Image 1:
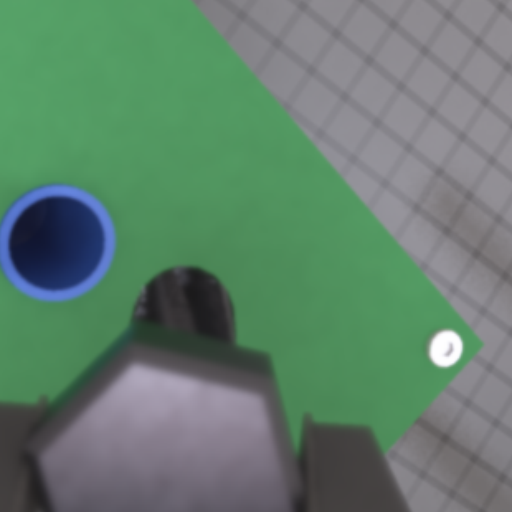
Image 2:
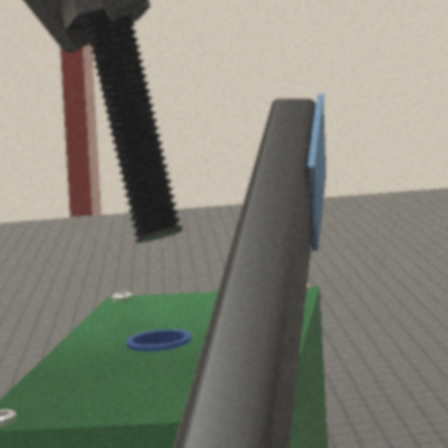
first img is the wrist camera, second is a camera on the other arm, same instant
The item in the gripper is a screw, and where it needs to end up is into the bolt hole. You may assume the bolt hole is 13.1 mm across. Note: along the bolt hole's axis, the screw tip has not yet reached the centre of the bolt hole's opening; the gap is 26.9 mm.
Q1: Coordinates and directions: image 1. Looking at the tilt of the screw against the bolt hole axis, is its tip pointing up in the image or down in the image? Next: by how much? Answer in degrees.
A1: Down, 1°
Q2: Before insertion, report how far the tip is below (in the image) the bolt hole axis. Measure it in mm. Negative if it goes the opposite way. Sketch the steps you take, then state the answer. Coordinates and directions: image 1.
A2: Tip at (184, 312), bolt hole at (57, 243)
Gap along the axis ≈ 26.9 mm
Pushed straight in, it lands at (126, 274)
Its miss has a component of 36.2 px down in the image
Scale that way ≈ 7.21 px/mm
Offset = 36.2 / 7.21 = 5.0 mm
So: 5.0
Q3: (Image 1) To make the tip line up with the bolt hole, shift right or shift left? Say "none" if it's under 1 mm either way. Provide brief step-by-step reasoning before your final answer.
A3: Tip at (184, 312), bolt hole at (57, 243)
Gap along the axis ≈ 26.9 mm
Pushed straight in, it lands at (126, 274)
Its miss has a component of 68.0 px right
Scale that way ≈ 7.28 px/mm
Offset = 68.0 / 7.28 = 9.3 mm
So: Left
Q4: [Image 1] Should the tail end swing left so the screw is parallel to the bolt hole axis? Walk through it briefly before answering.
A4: Tip at (184, 312)
50 mm back along its center line: (173, 428)
If it were straight, that would be at (357, 426)
The difference has a component of 174.8 px left
At about 11.13 px/mm, that's 174.8 / 11.13 = 15.7 mm
Its tail end leans asin(15.7 / 50) = 18° that way, so its tip points right
So: No
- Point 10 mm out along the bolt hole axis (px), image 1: (74, 255)
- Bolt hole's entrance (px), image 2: (158, 337)
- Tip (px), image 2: (159, 236)
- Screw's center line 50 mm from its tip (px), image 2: (113, 40)
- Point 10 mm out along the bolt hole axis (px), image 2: (156, 297)
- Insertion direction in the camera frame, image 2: [0.05, 1.00, 0.04]
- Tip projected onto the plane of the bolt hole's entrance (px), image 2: (165, 348)
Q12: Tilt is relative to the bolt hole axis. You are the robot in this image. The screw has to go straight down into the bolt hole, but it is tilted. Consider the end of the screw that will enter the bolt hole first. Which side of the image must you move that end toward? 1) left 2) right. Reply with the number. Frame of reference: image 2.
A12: 1
